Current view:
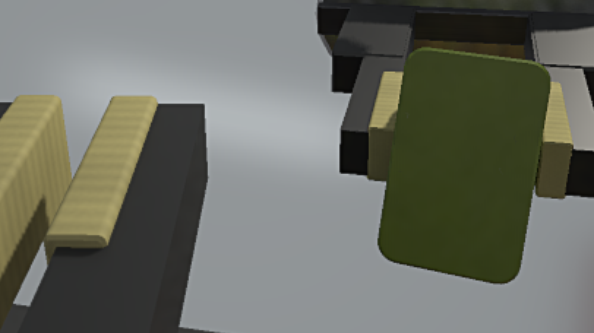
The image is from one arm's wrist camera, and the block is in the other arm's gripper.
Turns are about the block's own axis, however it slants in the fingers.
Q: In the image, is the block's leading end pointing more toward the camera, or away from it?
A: toward
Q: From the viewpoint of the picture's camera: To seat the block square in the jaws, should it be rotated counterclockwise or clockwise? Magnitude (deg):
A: 4° counterclockwise
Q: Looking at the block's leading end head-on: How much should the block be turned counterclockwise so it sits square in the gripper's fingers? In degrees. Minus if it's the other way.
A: 4
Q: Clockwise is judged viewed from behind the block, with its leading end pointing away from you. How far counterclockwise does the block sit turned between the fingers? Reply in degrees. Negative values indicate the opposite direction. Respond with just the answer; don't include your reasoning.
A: 4
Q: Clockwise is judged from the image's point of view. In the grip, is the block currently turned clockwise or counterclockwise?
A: clockwise
